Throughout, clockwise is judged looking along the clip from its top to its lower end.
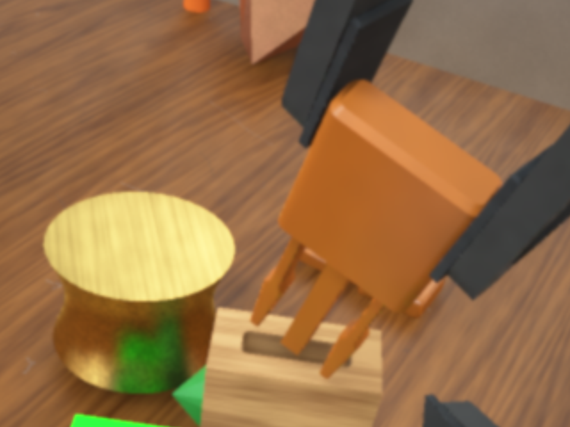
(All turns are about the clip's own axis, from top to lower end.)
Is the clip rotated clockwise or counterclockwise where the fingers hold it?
Counterclockwise
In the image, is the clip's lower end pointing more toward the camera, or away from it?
Away
